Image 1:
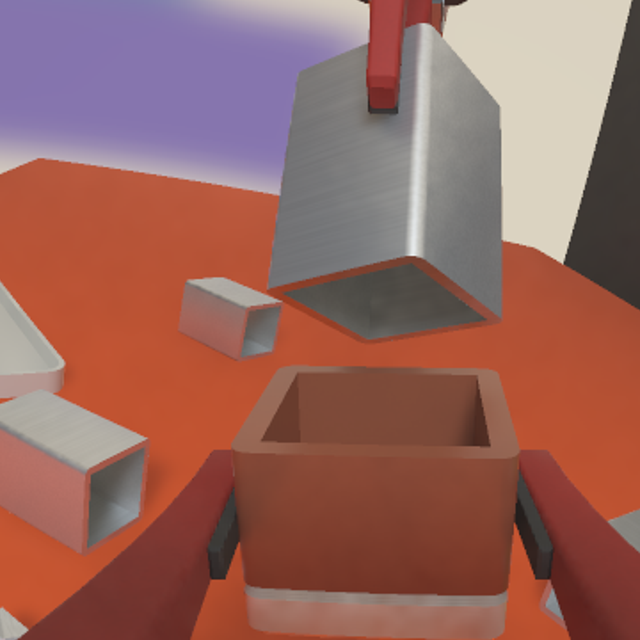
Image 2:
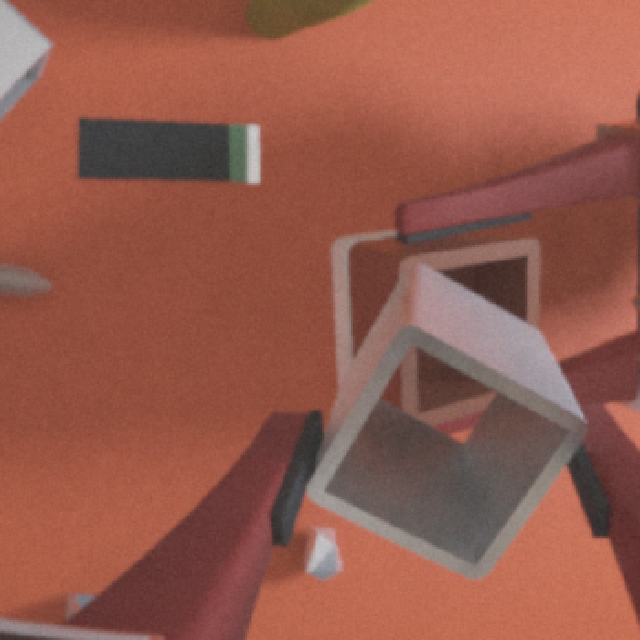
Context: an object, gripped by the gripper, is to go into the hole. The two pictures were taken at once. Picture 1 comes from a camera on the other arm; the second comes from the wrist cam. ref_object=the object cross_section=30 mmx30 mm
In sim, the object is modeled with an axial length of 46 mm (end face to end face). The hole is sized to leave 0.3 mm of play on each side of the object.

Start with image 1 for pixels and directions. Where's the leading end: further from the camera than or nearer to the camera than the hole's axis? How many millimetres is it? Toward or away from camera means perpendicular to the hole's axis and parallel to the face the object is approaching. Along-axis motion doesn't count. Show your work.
Image 1: leading end at (387, 306), hole at (381, 404)
Image 2: leading end at (441, 362), hole at (474, 332)
Let g be the gap along the axis, d the offset away from image 1's camera, and s the offset to the right in image 1
s ≈ 0.9 mm
In image 1 it looks 16.5 mm out along the axis: 0.94 g + 0.35 d = 16.5
In image 2 it looks -4.0 mm out along the axis: 0.66 g - 0.65 d - 0.38 s = -4.0
Solving: g = 11.2 mm, d = 17.0 mm
=> 17.0 mm further

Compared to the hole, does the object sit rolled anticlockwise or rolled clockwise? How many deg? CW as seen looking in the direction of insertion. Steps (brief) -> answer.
Across its leading end, its midline runs from (317, 320) to (466, 291)
Matched to the hole, that would run from (298, 302) to (476, 310)
So it's rolled about 31° clockwise
=> 31 degrees clockwise

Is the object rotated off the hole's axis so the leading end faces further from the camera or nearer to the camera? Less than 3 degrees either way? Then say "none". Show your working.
If it were straight, the object would be seen about 77° from end-on
It's seen about 112° from end-on
Its rear end leans 112 - 77 = 35° further from the camera, so its leading end points nearer to the camera
=> Nearer

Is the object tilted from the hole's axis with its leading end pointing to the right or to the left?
Left

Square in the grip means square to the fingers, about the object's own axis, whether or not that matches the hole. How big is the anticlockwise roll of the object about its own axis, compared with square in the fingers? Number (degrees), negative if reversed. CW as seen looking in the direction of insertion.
-31

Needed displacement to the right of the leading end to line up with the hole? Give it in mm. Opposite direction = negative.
-0.9

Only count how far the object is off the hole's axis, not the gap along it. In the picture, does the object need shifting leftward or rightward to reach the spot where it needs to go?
It needs shifting leftward.
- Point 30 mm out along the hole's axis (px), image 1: (380, 203)
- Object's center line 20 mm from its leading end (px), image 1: (393, 203)
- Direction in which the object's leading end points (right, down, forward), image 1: [-0.06, 0.96, -0.29]
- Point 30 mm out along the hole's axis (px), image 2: (571, 369)
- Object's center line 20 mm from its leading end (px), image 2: (442, 398)
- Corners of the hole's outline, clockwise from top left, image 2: (414, 274), (528, 255), (525, 382), (417, 413)
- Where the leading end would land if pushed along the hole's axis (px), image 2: (409, 347)
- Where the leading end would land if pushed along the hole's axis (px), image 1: (387, 370)

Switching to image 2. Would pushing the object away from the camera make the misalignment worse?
No

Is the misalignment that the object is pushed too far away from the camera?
No

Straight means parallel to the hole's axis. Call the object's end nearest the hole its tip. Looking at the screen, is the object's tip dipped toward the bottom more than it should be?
No

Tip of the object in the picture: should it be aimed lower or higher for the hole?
lower
